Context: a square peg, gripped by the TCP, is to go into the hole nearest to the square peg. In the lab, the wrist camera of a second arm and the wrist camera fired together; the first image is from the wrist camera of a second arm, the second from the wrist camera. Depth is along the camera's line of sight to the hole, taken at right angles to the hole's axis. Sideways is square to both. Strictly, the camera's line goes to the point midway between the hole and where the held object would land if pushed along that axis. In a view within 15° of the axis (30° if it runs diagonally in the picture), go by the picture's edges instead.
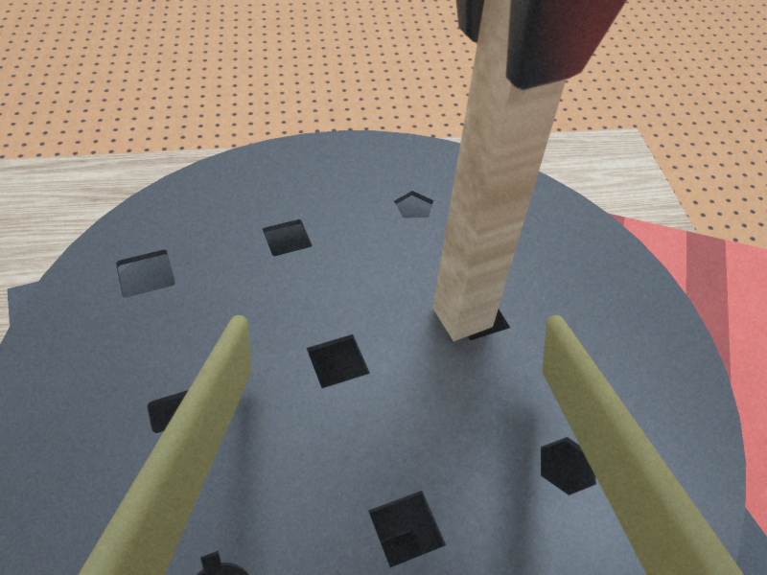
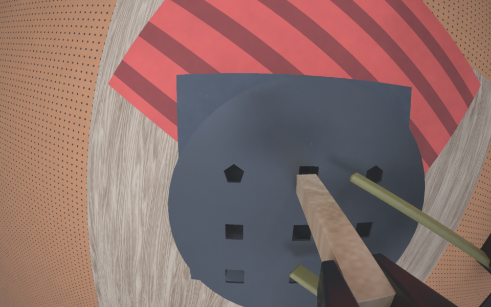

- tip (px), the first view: (462, 317)
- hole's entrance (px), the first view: (480, 316)
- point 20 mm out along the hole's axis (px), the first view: (494, 263)
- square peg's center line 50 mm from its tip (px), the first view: (498, 160)
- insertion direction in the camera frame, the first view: [-0.04, 0.62, 0.78]
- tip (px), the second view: (306, 183)
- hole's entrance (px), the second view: (308, 175)
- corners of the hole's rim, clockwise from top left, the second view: (299, 166), (319, 166), (317, 185), (298, 185)
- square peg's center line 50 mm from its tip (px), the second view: (330, 230)
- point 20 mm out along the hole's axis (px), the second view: (316, 189)
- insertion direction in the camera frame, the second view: [0.05, -0.23, 0.97]
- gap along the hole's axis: 0.2 mm
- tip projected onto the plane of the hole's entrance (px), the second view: (305, 183)
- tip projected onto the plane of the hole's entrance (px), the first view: (462, 318)

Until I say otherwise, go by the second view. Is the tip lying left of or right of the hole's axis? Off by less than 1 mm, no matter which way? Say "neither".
left

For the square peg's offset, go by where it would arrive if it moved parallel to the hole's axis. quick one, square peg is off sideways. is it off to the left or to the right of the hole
to the left

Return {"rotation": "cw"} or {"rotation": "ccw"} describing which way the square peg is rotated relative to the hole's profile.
{"rotation": "ccw"}

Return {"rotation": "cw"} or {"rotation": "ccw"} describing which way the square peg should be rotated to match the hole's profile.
{"rotation": "cw"}

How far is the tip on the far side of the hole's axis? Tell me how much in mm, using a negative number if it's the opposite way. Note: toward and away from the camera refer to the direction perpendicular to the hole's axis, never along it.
3.1

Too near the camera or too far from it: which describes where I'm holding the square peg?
Too far from it.
